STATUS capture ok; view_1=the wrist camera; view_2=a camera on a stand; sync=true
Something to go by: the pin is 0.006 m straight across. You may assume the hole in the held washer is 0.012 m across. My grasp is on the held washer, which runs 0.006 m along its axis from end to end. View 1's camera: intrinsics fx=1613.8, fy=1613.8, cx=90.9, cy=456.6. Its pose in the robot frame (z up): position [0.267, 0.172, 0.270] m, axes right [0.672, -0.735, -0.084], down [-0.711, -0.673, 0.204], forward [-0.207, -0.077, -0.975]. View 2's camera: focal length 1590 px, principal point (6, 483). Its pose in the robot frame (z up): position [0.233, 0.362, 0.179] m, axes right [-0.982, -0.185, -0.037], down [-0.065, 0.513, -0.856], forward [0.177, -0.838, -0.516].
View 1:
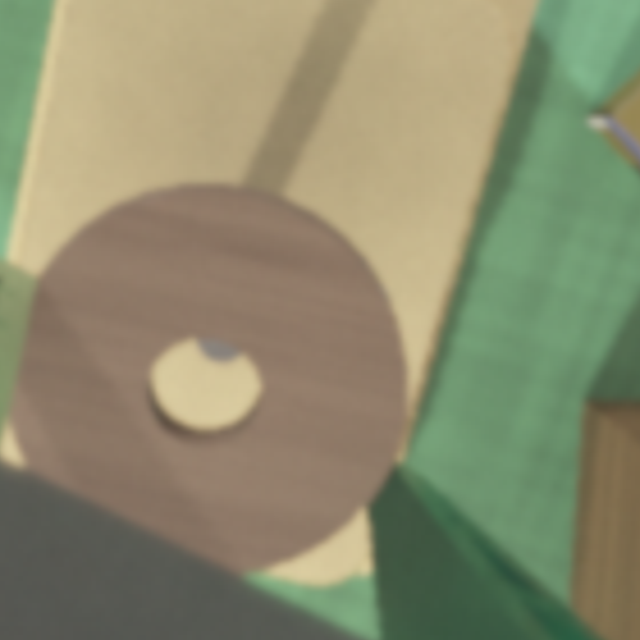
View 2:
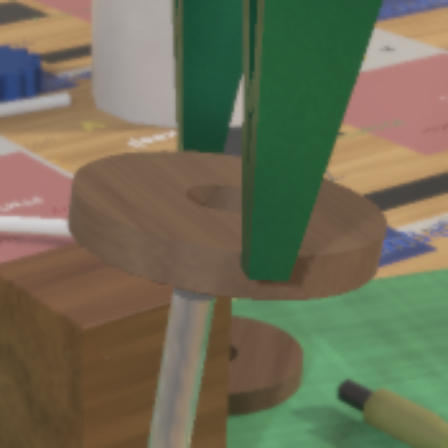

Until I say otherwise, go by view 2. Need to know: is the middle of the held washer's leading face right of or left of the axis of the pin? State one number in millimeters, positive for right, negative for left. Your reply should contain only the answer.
2.5
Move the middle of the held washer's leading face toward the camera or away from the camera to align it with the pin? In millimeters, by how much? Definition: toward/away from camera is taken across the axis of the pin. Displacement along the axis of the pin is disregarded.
Toward, 0.5 mm
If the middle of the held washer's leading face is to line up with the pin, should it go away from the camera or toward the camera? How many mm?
Toward, 0.5 mm
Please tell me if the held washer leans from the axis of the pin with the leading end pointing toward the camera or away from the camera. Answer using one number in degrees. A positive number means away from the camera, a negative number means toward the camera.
0
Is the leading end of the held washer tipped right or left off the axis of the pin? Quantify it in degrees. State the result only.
0°
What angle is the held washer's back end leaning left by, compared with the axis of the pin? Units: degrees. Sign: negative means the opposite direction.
0
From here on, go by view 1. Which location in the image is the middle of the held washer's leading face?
(206, 376)
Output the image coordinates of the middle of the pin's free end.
(221, 338)
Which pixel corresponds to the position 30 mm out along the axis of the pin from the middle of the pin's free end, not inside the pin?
(209, 421)
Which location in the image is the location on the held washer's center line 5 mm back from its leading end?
(204, 390)
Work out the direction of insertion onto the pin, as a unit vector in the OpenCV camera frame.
[0.11, -0.34, 0.93]
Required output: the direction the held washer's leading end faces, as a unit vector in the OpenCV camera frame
[0.11, -0.34, 0.93]
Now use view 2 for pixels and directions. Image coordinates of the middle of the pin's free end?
(194, 292)
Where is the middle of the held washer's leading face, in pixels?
(221, 242)
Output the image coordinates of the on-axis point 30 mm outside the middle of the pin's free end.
(229, 80)
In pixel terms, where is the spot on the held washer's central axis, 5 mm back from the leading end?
(227, 207)
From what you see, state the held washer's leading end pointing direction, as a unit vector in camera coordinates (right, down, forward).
[-0.10, 0.88, 0.47]
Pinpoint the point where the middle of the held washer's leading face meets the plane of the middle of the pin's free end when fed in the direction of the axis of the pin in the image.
(212, 294)
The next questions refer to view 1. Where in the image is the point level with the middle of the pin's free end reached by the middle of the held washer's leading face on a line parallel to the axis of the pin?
(210, 356)
